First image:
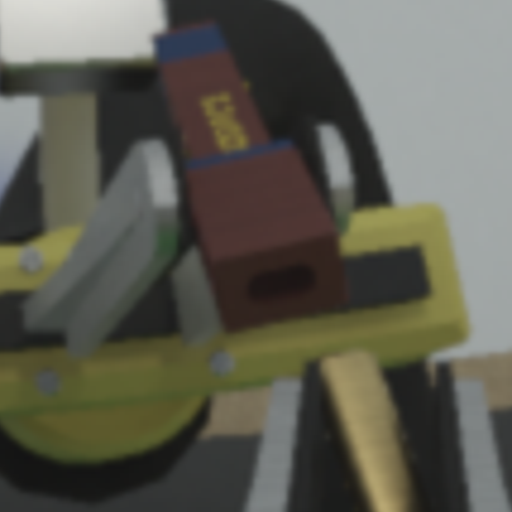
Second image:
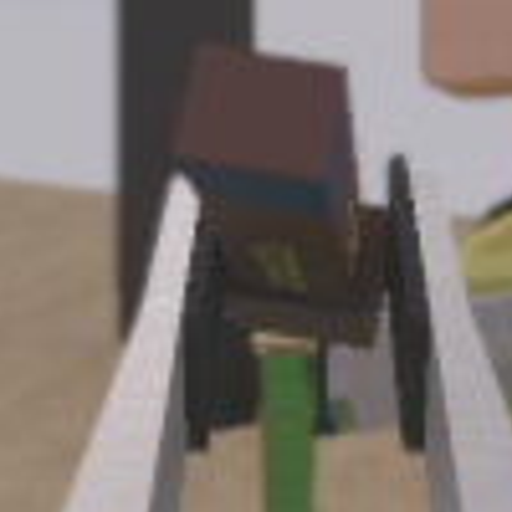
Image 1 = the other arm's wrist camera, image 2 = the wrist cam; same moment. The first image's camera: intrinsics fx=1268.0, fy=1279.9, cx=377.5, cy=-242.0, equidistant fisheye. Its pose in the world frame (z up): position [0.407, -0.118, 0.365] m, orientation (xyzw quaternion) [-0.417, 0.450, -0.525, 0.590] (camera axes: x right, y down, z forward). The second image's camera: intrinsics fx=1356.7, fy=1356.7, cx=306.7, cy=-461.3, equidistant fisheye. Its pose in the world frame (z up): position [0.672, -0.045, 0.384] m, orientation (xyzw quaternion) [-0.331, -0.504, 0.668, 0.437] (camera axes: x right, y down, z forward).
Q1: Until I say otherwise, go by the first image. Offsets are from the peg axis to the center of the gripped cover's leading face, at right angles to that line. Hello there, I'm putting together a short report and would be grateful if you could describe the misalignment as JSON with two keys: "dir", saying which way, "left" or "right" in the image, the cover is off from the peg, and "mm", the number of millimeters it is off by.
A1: {"dir": "left", "mm": 3}

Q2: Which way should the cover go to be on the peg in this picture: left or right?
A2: right

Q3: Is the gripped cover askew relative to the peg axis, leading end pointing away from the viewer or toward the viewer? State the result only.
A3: Toward

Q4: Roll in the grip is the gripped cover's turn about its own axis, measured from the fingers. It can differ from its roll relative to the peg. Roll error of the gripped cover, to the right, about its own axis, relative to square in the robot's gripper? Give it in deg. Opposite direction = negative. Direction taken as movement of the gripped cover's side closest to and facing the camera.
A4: -11

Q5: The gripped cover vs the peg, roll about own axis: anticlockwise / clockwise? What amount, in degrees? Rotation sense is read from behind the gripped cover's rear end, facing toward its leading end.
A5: Clockwise, 11°

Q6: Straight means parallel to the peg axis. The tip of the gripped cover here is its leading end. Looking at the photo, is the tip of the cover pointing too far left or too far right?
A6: It's pointing too far right.
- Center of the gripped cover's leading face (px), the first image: (281, 284)
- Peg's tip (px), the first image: (338, 357)
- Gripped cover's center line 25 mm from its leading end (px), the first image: (233, 169)
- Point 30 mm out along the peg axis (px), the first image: (264, 138)
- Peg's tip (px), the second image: (285, 337)
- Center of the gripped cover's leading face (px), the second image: (315, 292)
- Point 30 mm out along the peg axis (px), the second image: (282, 174)
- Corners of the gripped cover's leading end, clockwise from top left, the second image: (259, 234), (392, 255), (374, 351), (238, 328)
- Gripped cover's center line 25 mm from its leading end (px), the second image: (298, 237)
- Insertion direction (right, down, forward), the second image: [0.00, 0.91, 0.42]
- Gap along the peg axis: 0.010 m
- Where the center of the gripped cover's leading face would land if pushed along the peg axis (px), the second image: (315, 341)
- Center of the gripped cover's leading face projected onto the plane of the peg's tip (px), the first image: (307, 364)

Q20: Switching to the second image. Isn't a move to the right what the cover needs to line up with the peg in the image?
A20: No
